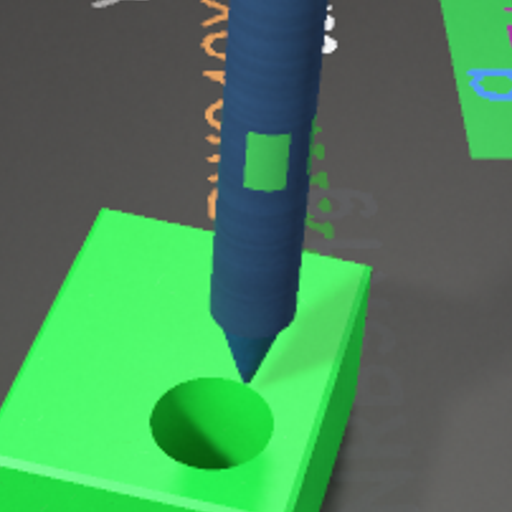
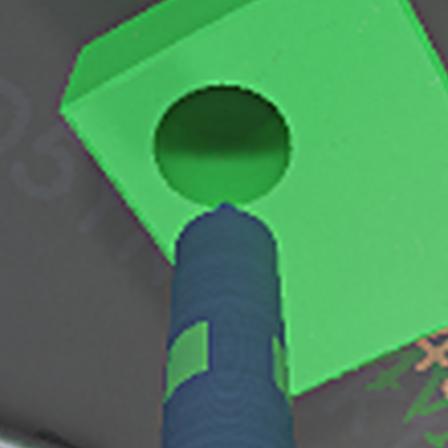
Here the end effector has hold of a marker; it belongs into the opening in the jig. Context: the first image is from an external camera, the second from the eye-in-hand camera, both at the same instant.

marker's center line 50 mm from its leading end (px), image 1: [263, 175]
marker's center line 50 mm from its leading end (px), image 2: [226, 356]
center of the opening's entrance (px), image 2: [222, 147]
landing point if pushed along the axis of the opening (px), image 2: [225, 195]
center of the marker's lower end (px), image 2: [225, 204]
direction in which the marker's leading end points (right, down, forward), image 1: [-0.12, 0.79, 0.60]

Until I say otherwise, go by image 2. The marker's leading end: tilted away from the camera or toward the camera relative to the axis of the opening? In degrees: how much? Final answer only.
0°
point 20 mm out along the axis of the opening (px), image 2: [222, 193]
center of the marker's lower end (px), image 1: [246, 381]
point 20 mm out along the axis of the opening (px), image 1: [217, 344]

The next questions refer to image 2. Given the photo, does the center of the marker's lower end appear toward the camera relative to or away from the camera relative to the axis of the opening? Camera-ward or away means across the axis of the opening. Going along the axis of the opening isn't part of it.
away

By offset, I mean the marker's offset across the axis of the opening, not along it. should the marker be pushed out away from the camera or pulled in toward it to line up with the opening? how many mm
pulled in toward the camera, 8.9 mm
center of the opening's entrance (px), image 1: [212, 422]
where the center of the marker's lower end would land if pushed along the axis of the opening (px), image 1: [245, 396]
